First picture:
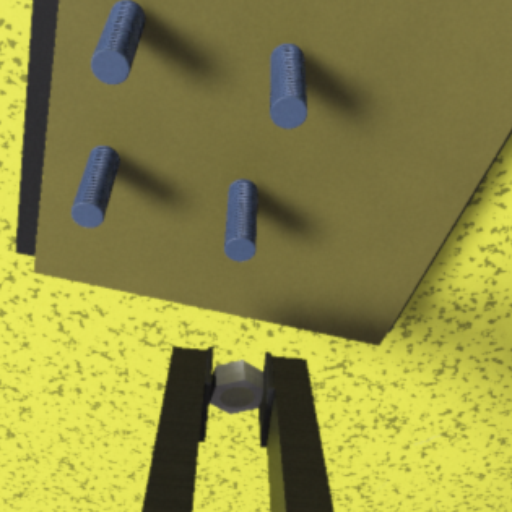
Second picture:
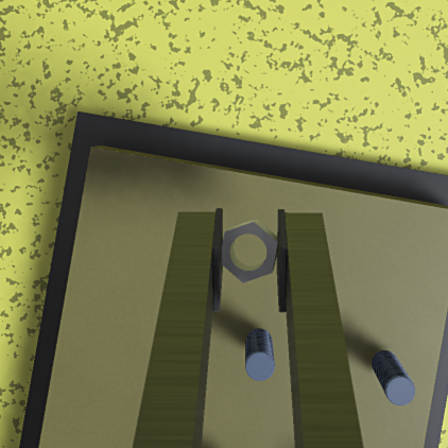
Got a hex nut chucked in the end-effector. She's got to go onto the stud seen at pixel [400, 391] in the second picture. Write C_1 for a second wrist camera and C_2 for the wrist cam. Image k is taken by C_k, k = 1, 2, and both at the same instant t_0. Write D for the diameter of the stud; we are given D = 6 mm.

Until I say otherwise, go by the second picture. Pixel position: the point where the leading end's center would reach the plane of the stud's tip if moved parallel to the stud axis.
(251, 240)
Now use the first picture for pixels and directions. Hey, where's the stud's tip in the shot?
(87, 215)
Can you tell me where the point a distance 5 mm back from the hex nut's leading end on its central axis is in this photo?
(237, 397)
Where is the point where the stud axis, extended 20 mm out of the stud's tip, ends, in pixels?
(62, 295)
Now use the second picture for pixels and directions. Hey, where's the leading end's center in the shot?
(251, 248)
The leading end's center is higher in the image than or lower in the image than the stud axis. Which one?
Higher
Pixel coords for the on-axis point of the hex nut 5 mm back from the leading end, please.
(248, 252)
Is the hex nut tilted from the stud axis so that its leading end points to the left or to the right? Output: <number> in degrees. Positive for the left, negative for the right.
-6.2
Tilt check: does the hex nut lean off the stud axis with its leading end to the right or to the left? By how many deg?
Right, 6.2°
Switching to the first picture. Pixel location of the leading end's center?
(235, 376)
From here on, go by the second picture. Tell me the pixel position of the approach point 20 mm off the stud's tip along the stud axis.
(423, 430)
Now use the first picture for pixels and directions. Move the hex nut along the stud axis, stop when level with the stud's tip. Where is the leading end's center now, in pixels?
(237, 340)
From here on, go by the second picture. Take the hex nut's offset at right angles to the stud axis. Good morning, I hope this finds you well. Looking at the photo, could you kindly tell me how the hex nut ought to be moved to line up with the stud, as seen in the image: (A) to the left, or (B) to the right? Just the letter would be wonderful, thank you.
B
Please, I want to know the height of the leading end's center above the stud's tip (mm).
9.4 mm
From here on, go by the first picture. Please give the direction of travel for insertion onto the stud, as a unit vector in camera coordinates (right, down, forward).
[0.04, -0.68, 0.73]
